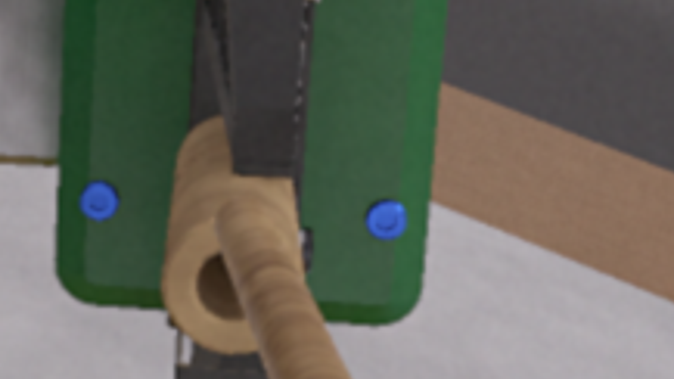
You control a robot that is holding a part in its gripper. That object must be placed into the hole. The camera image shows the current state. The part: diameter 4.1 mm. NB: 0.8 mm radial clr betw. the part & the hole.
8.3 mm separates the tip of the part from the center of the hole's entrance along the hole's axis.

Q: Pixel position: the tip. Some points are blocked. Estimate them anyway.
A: (242, 224)

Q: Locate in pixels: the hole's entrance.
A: (233, 287)

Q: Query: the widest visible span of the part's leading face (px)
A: 58

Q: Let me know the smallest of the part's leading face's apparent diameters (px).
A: 55

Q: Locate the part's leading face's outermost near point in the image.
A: (242, 196)

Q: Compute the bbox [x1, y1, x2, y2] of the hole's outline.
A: [195, 251, 270, 323]

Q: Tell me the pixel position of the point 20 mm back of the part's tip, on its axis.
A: (281, 313)

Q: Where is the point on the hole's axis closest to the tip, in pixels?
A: (233, 321)

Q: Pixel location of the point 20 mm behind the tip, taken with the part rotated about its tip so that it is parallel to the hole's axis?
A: (243, 311)

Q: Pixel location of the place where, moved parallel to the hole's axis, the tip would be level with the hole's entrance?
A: (241, 195)

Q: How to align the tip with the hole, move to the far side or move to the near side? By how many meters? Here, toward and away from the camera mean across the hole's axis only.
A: 0.007 m to the far side

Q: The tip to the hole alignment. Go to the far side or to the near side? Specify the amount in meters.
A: 0.007 m to the far side

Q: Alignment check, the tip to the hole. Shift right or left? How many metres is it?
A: 0.001 m left

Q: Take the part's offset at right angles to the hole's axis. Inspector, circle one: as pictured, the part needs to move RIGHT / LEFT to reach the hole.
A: Left

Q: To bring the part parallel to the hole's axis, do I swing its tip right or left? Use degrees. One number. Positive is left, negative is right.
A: -7

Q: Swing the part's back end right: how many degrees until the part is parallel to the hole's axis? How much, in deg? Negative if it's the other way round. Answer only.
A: -7
